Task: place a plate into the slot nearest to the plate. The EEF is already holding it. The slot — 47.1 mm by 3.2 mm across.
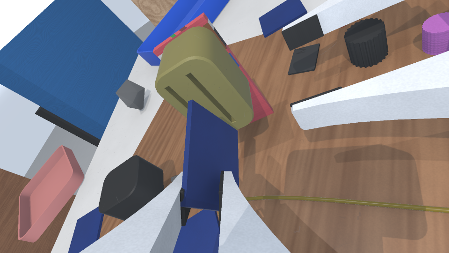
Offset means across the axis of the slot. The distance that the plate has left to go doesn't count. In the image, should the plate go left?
Yes

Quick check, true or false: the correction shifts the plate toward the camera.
True

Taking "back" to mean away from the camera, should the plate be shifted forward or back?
forward

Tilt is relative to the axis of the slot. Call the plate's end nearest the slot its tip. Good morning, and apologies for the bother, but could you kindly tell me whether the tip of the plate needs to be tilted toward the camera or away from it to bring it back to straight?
Away

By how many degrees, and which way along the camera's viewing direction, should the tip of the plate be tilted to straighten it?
17° away from the camera

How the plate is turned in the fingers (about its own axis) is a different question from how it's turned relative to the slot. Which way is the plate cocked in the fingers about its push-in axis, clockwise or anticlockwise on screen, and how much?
anticlockwise, 31°
